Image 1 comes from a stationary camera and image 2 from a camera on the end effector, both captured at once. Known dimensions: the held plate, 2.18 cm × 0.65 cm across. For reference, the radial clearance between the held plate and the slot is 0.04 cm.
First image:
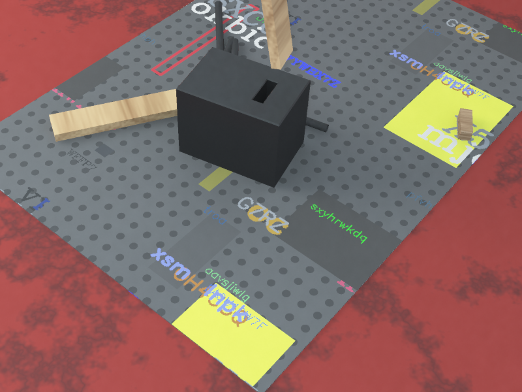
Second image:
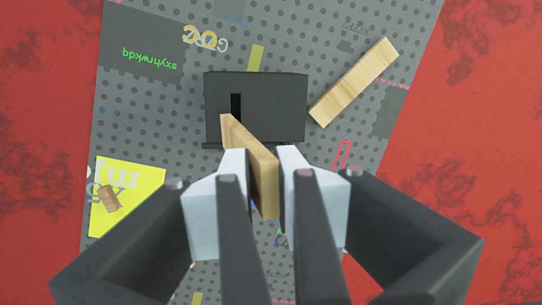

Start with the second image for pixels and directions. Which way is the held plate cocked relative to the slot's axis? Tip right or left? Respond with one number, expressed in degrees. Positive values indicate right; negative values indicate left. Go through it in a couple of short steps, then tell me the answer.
Tip at (226, 130)
50 mm back along its center line: (242, 152)
If it were straight, that would be at (222, 153)
The difference has a component of 20.0 px right
At about 2.06 px/mm, that's 20.0 / 2.06 = 9.7 mm
Its tail end leans asin(9.7 / 50) = 11° that way, so its tip points left
=> -11

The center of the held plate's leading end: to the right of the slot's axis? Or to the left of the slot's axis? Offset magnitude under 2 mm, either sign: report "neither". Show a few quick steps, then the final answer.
Tip at (226, 130), slot at (235, 109)
Gap along the axis ≈ 21.0 mm
Pushed straight in, it lands at (227, 123)
Its miss has a component of 8.9 px left
Scale that way ≈ 1.39 px/mm
Offset = 8.9 / 1.39 = 6.4 mm
=> Left

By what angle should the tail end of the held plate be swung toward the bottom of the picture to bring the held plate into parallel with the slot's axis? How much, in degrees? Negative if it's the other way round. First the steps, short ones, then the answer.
Tip at (226, 130)
50 mm back along its center line: (242, 152)
If it were straight, that would be at (222, 153)
The difference has a component of 0.6 px toward the bottom of the picture
At about 1.95 px/mm, that's 0.6 / 1.95 = 0.3 mm
Its tail end leans asin(0.3 / 50) = 0° that way
=> 0

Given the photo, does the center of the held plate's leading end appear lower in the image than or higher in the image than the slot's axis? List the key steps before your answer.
Tip at (226, 130), slot at (235, 109)
Gap along the axis ≈ 21.0 mm
Pushed straight in, it lands at (227, 123)
Its miss has a component of 13.9 px toward the bottom of the picture
Scale that way ≈ 1.37 px/mm
Offset = 13.9 / 1.37 = 10.1 mm
=> Lower

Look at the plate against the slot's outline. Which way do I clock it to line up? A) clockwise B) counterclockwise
A

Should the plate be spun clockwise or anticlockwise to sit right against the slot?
clockwise

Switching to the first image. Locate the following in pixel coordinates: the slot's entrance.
(265, 90)

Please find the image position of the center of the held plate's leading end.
(282, 59)

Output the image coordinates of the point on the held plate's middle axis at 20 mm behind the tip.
(278, 32)

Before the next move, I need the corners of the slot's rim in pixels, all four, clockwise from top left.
(267, 79), (277, 82), (262, 102), (252, 99)

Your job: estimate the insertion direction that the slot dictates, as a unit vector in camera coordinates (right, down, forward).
[-0.04, 0.66, 0.75]

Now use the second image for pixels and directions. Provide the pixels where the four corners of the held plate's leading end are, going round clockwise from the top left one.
(219, 114), (230, 113), (232, 145), (222, 146)

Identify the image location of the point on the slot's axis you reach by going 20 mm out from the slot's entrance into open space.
(235, 114)

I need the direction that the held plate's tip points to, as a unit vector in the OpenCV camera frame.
[-0.31, -0.29, 0.91]

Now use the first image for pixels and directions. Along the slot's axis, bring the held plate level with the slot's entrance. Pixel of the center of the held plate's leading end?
(280, 84)
